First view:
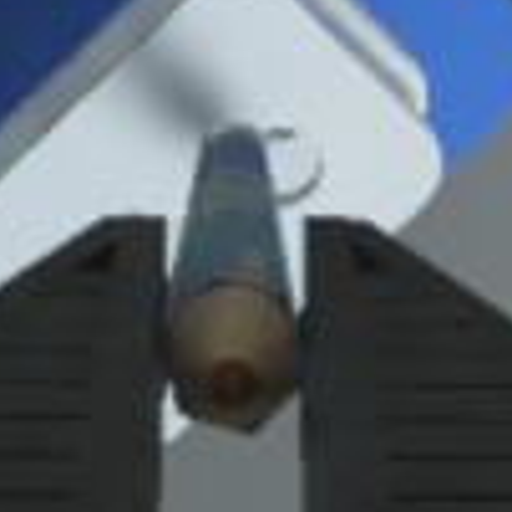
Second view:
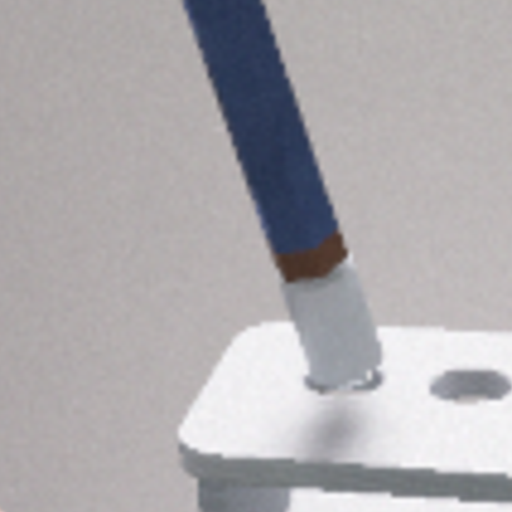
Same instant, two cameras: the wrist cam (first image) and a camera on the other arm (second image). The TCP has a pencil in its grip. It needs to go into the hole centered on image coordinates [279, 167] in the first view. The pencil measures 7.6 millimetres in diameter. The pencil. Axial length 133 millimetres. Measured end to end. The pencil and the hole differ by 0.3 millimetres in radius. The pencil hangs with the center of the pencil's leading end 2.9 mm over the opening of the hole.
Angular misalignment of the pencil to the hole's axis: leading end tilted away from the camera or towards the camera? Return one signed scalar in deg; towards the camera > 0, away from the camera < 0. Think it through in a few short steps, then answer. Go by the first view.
If it were straight, the pencil would be seen about 21° from end-on
It's seen about 4° from end-on
Its tail end leans 21 - 4 = 17° towards the camera, so its leading end points away from the camera
So: -17
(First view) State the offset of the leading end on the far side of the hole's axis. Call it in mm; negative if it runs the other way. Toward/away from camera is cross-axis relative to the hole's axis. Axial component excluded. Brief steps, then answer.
The first view: leading end at (235, 159), hole at (279, 167)
The second view: leading end at (350, 371), hole at (343, 377)
Let g be the gap along the axis, d the offset away from the first view's camera, and s the offset to the right in the first view
s ≈ -4.4 mm
In the first view it looks -1.0 mm out along the axis: 0.37 g + 0.93 d + 0.02 s = -1.0
In the second view it looks 0.6 mm out along the axis: 0.91 g + 0.22 d + 0.35 s = 0.6
Solving: g = 2.9 mm, d = -2.1 mm
So: -2.1
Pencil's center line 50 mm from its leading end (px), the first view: (235, 208)
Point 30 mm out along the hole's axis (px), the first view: (284, 293)
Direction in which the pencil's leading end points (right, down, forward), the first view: [-0.02, 0.11, 0.99]
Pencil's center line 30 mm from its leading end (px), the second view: (261, 115)
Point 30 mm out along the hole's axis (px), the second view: (333, 95)
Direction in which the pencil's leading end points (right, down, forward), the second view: [0.29, 0.81, 0.52]
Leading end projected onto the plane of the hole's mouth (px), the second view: (350, 397)
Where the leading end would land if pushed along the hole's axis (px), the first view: (235, 148)
